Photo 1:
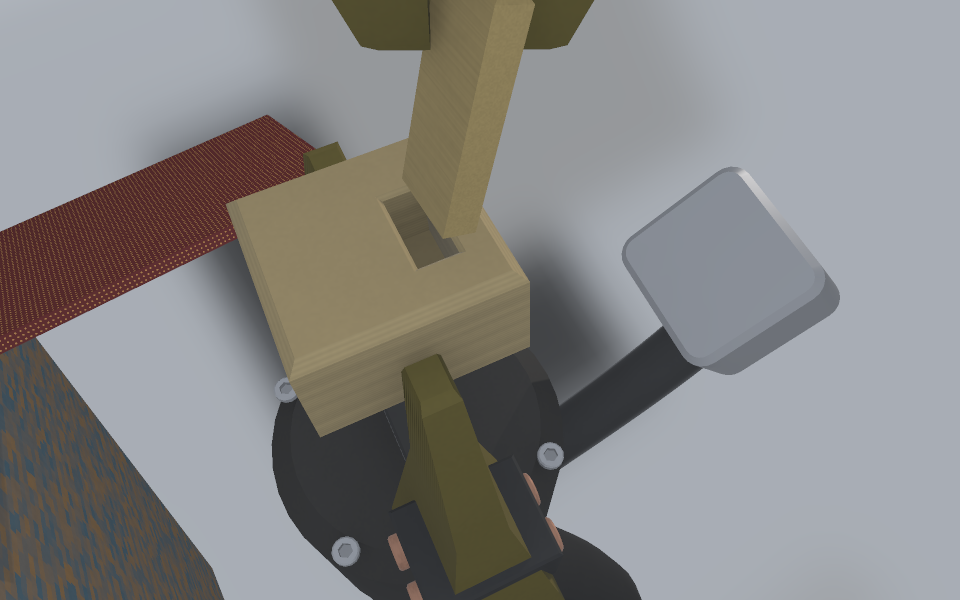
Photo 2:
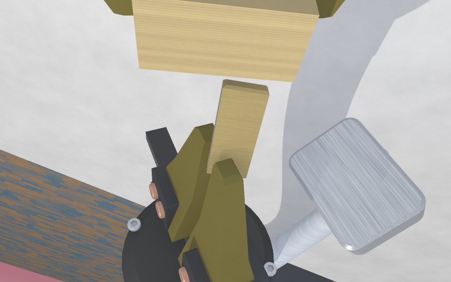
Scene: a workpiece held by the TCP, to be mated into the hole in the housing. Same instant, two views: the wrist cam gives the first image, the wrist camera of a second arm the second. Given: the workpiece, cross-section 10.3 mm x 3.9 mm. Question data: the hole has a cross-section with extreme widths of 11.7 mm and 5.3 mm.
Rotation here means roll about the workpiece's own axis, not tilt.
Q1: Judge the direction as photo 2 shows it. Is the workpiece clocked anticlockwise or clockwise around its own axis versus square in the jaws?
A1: Clockwise

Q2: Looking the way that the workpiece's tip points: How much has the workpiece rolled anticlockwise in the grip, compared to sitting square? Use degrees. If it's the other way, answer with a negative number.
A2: 27
